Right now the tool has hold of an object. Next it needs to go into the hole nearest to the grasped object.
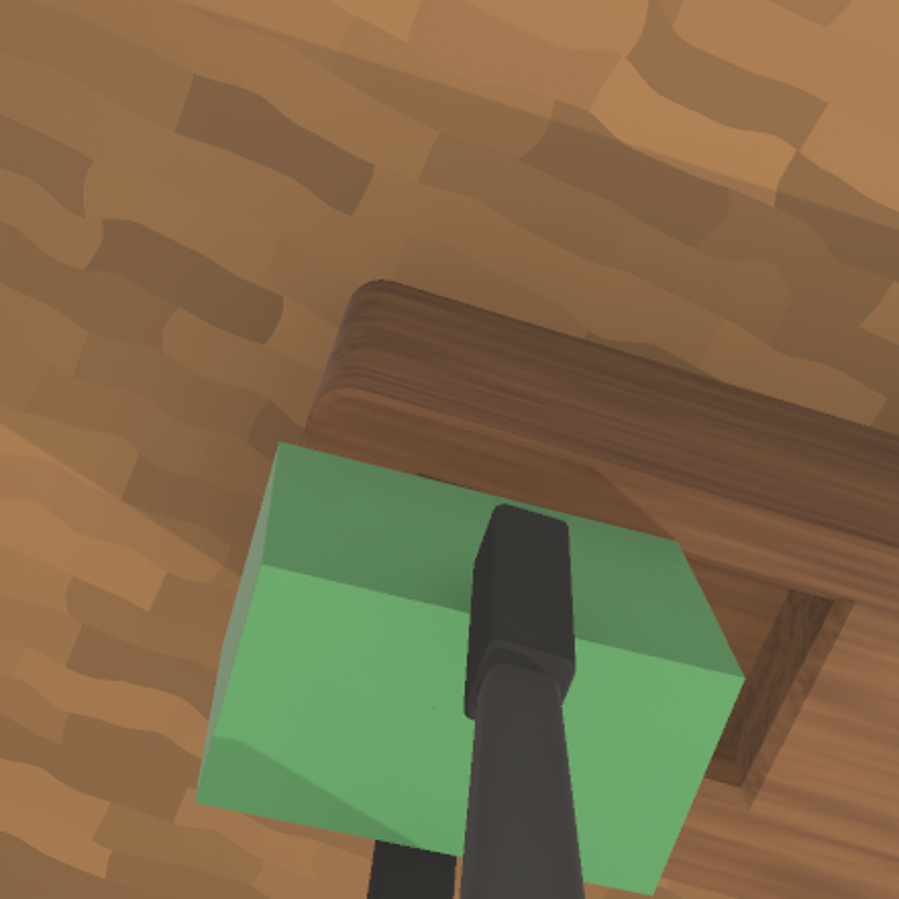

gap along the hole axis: 4 mm
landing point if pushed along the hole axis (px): [451, 576]
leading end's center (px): [449, 593]
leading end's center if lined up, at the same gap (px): [593, 667]
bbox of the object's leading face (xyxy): [222, 441, 677, 729]
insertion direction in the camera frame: [0.04, -0.42, 0.91]
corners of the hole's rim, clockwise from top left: [427, 488], [837, 608], [742, 796], [359, 690]
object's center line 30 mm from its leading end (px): [465, 712]
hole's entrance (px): [592, 650]
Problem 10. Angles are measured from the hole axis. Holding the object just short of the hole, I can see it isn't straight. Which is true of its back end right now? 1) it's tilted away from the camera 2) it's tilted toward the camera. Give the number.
2
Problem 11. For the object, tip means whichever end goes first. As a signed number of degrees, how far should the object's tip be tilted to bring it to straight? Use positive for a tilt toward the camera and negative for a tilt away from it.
+4.0°
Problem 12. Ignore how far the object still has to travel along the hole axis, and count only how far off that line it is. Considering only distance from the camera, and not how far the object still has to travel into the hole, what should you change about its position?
Move it farther from the camera
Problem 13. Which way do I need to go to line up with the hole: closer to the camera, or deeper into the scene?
Deeper into the scene.
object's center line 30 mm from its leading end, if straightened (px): [436, 727]
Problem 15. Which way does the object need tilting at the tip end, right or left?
Right
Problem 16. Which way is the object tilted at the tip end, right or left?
Left
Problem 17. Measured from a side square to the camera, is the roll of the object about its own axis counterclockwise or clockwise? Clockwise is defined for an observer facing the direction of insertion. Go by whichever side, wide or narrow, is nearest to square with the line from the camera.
clockwise
